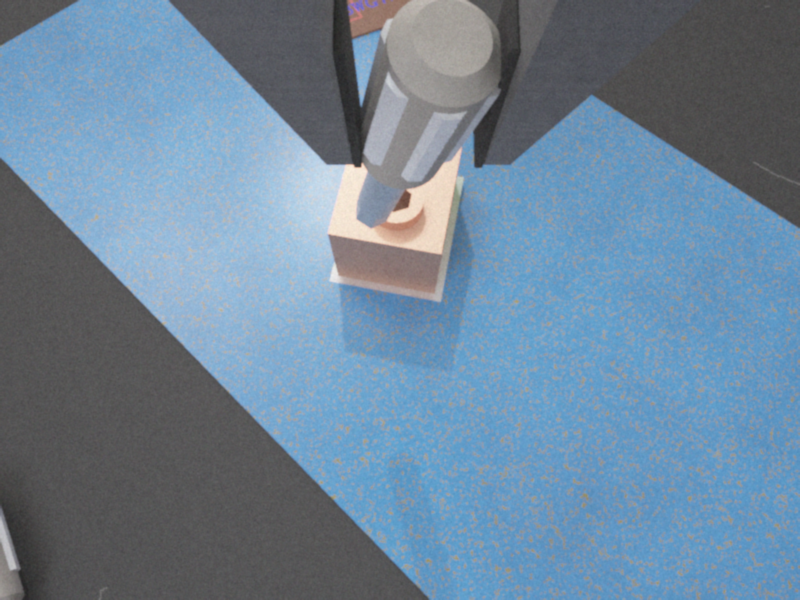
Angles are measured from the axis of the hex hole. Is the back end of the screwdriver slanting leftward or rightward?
It slants rightward.
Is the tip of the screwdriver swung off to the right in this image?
No.
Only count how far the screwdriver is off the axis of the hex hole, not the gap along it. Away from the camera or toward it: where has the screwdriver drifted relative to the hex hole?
Toward it
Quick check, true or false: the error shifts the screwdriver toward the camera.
True
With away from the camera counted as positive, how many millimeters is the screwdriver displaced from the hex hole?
-19 mm
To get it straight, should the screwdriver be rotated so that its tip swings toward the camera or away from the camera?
Toward the camera
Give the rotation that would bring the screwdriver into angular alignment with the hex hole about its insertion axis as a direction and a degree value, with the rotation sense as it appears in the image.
clockwise 12 deg
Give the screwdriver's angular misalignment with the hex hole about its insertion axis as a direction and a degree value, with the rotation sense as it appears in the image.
anticlockwise 12 deg
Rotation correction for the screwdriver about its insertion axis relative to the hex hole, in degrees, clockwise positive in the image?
+12
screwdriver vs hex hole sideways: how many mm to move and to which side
8 mm, right
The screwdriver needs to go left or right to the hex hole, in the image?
Right
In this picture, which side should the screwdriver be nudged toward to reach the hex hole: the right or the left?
It should be nudged toward the right.
